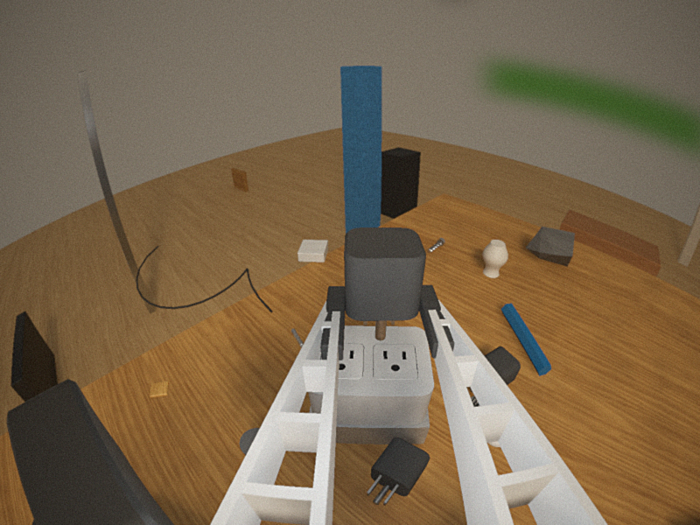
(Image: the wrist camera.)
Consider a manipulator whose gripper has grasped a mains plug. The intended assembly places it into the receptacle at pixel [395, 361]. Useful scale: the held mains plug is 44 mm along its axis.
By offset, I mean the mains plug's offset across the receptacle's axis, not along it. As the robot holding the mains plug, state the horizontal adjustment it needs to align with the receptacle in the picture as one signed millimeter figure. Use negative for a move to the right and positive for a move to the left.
-10 mm
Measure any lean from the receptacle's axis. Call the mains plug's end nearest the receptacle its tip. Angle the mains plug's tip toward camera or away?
away
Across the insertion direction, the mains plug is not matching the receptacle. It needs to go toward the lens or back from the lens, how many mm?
Back from the lens, 35 mm.
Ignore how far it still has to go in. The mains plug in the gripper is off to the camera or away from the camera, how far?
To the camera, 35 mm.
